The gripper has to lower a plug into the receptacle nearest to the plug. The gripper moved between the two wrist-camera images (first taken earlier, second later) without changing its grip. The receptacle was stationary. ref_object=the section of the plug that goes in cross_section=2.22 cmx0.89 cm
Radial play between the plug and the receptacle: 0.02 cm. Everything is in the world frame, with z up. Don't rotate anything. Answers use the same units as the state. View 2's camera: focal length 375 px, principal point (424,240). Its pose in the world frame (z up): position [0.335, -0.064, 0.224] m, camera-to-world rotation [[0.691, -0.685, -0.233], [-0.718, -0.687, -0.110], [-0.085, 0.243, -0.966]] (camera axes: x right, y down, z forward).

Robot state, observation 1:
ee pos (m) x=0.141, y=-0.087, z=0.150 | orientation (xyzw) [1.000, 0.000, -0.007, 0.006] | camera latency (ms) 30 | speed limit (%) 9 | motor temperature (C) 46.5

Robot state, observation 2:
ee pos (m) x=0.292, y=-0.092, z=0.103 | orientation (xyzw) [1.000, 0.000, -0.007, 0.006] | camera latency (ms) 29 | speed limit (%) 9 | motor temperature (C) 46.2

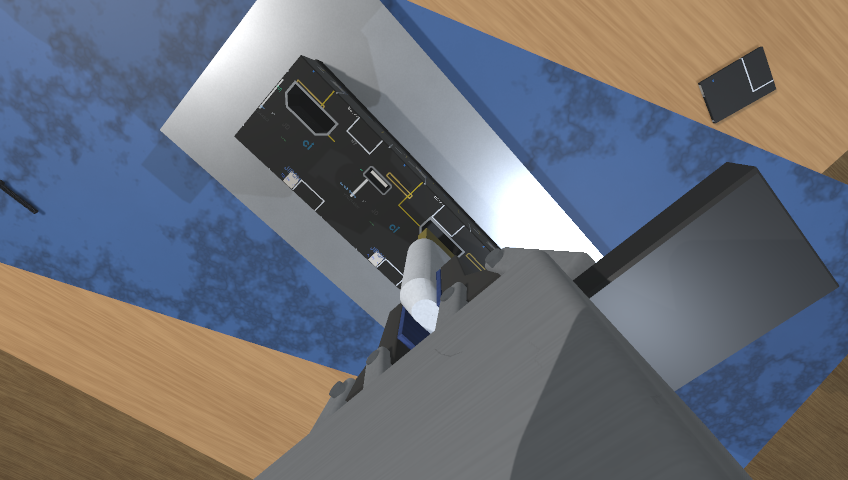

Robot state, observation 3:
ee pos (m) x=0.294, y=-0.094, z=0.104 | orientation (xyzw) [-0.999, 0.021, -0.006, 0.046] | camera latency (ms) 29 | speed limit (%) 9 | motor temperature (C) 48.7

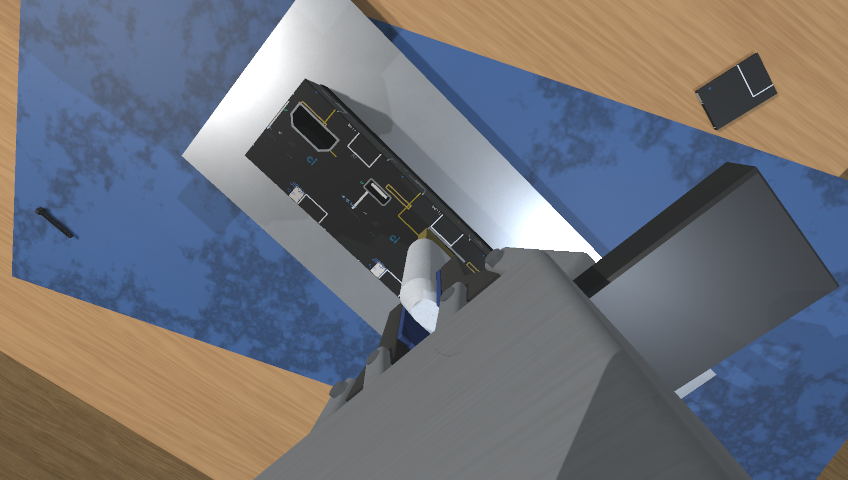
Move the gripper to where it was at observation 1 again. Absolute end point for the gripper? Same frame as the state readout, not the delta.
x=0.141, y=-0.087, z=0.150
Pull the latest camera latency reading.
29 ms
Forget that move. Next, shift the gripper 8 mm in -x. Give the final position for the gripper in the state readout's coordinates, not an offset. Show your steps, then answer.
Now at x=0.294, y=-0.094, z=0.104
Move by x=-0.008, y=0.000, z=0.000
x: 0.294 - 0.008 = 0.286
y: -0.094 + 0.000 = -0.094
z: 0.104 + 0.000 = 0.104
Final answer: x=0.286, y=-0.094, z=0.104
